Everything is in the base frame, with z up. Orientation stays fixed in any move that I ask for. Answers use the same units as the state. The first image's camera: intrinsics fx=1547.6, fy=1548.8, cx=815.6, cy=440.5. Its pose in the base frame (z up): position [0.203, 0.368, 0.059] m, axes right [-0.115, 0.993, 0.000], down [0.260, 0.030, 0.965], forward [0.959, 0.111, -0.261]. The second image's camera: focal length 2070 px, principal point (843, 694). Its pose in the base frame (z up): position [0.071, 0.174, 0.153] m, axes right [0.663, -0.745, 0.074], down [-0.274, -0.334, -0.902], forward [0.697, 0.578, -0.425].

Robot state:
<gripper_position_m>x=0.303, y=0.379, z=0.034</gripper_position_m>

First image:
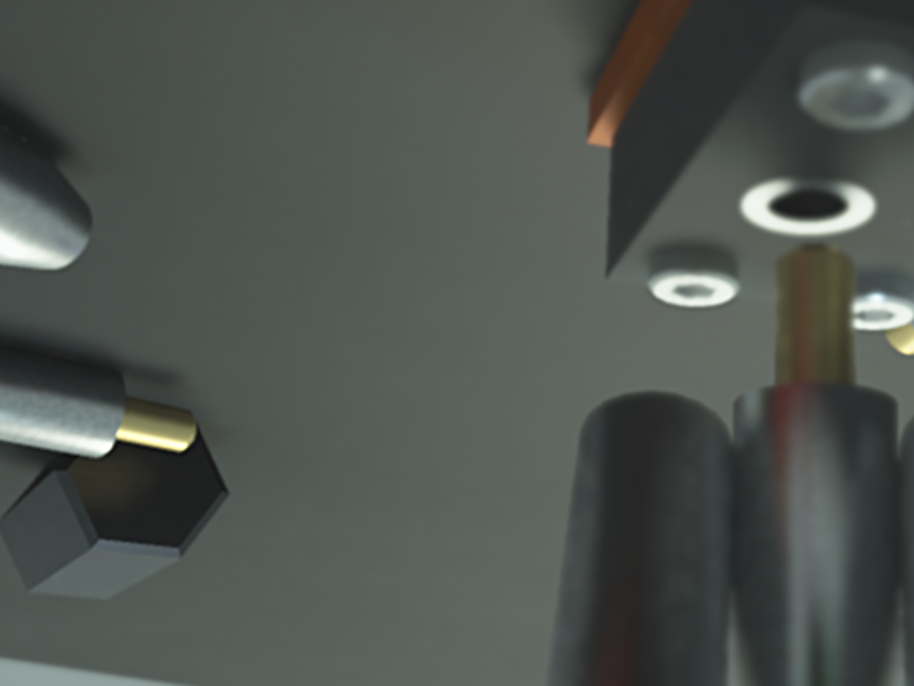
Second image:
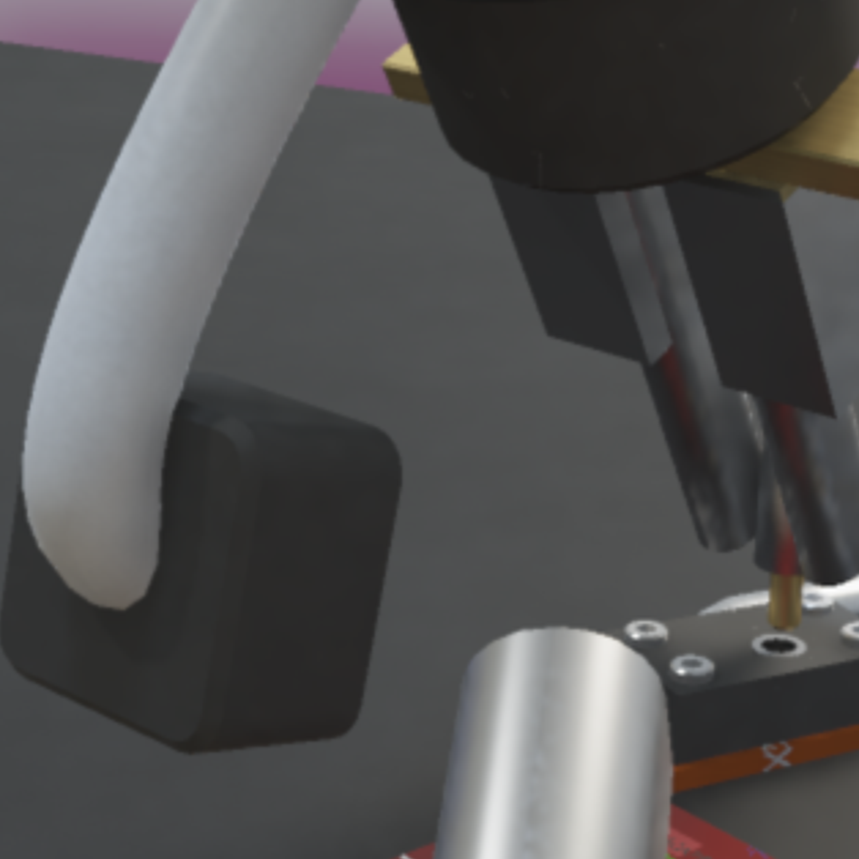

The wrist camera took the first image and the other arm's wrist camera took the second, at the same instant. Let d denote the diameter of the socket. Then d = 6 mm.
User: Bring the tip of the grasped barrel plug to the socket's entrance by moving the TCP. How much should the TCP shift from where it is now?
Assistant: x=-0.002, y=-0.001, z=-0.003
